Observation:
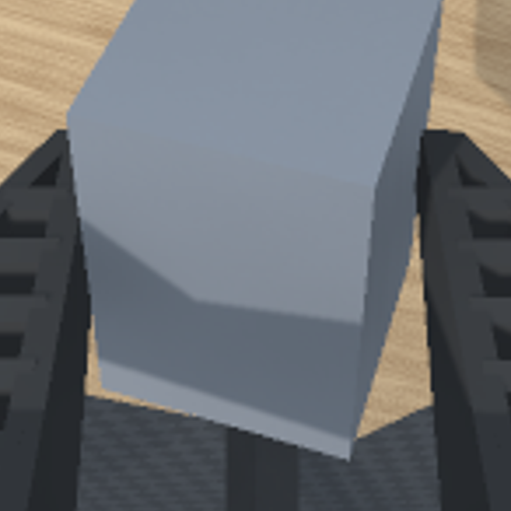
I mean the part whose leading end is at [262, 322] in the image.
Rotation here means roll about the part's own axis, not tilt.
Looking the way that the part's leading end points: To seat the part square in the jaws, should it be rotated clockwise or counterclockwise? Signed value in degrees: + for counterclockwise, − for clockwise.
18
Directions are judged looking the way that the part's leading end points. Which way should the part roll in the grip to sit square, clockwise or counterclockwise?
counterclockwise
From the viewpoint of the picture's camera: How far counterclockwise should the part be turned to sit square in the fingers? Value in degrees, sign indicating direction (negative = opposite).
18
